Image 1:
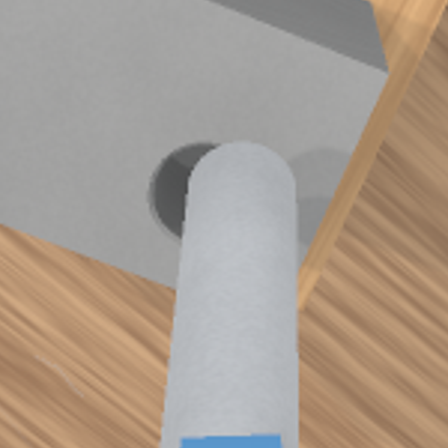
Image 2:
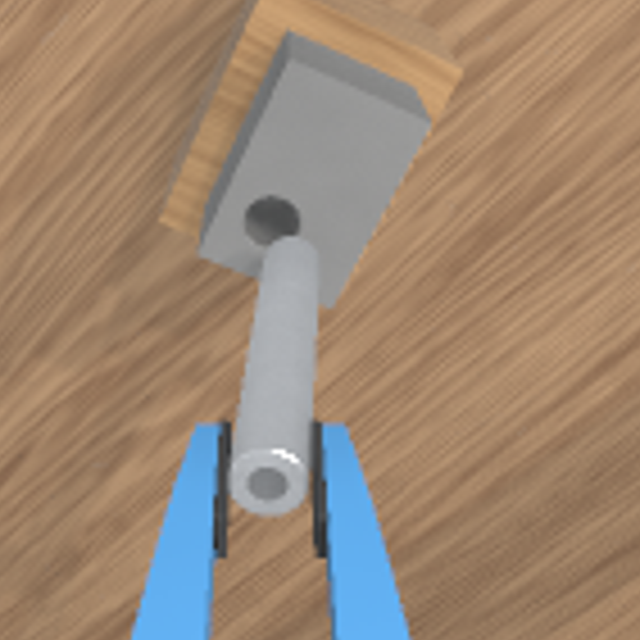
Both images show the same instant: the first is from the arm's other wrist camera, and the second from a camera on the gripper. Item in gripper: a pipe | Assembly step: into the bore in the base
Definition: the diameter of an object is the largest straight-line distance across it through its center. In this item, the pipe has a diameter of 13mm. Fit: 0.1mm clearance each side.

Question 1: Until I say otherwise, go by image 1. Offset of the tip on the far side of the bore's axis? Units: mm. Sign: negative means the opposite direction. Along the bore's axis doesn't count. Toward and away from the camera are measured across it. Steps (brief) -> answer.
Image 1: tip at [242, 192], bore at [205, 196]
Image 2: tip at [292, 262], bore at [271, 224]
Let g be the gap along the axis, d the offset away from image 1's camera, and s the offset to the right in image 1
s ≈ 4.5 mm
In image 1 it looks -0.6 mm out along the axis: 0.35 g + 0.94 d - 0.03 s = -0.6
In image 2 it looks 8.8 mm out along the axis: 0.38 g - 0.04 d + 0.92 s = 8.8
Solving: g = 11.8 mm, d = -4.9 mm
Answer: -4.9
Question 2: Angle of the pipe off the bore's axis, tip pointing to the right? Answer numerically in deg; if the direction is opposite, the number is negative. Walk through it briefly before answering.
Tip at [242, 192]
50 mm back along its center line: [231, 404]
If it were straight, that would be at [246, 376]
The difference has a component of 14.2 px to the left
At about 10.32 px/mm, that's 14.2 / 10.32 = 1.4 mm
Its rear end leans asin(1.4 / 50) = 2° that way, so its tip points to the right
Answer: 2
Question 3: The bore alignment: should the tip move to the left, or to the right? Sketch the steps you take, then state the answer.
Tip at [242, 192], bore at [205, 196]
Gap along the axis ≈ 11.6 mm
Pushed straight in, it lands at [241, 159]
Its miss has a component of 36.0 px to the right
Scale that way ≈ 7.94 px/mm
Offset = 36.0 / 7.94 = 4.5 mm
Answer: left
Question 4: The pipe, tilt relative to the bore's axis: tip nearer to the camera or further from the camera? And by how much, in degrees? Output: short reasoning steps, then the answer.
If it were straight, the pipe would be seen about 21° from end-on
It's seen about 24° from end-on
Its rear end leans 24 - 21 = 3° further from the camera, so its tip points nearer to the camera
Answer: nearer, 3°
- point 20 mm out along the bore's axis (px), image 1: [203, 257]
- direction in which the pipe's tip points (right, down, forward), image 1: [0.03, -0.54, 0.84]
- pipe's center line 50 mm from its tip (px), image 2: [280, 365]
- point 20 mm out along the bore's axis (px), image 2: [271, 258]
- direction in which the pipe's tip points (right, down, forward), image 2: [0.06, -0.51, 0.86]
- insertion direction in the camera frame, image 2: [0.00, -0.54, 0.84]
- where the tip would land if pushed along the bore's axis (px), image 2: [291, 242]
